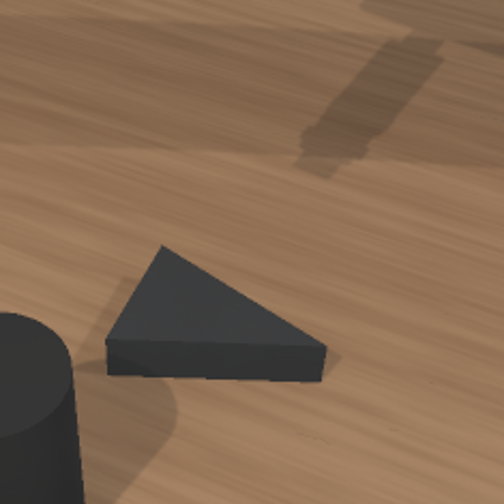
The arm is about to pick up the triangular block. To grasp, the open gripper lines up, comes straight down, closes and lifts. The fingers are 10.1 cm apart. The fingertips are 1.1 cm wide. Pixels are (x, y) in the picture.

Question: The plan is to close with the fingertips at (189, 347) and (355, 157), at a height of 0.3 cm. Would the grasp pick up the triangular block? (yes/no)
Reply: no
